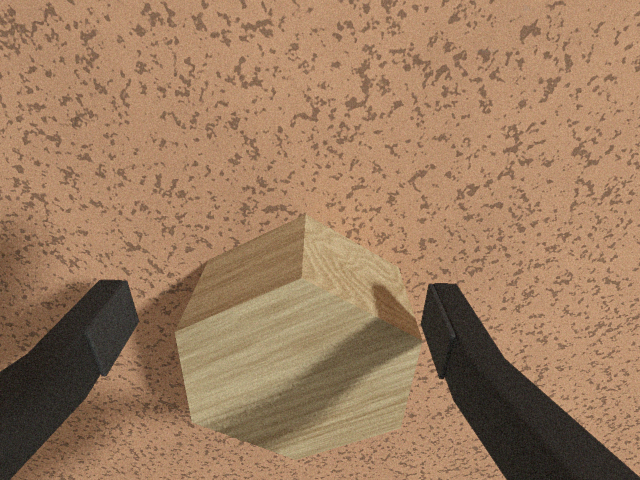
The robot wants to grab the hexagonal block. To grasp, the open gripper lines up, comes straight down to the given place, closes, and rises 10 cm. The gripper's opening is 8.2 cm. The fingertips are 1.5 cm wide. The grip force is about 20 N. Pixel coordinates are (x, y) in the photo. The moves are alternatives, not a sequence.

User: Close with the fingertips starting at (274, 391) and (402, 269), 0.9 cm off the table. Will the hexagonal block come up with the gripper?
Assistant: Yes.

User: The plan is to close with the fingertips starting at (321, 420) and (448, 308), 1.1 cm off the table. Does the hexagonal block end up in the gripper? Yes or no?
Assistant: No

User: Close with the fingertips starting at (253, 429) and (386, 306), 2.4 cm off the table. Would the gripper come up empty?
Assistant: Yes

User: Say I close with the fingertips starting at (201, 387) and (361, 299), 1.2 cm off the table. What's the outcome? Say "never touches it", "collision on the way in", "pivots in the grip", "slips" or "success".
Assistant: collision on the way in

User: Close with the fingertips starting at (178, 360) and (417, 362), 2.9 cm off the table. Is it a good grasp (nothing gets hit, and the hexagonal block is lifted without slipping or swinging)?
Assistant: Yes

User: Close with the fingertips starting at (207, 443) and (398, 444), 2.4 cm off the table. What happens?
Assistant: The fingers miss it, and close on air.

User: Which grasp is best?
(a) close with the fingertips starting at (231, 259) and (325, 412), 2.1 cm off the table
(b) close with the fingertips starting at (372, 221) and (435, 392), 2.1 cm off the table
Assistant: (a)

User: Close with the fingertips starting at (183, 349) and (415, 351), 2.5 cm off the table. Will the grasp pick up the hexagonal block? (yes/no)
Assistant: yes

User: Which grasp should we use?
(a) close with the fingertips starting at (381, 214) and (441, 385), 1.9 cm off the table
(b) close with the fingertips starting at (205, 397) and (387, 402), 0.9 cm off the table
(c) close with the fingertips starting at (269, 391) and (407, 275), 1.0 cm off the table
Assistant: (c)
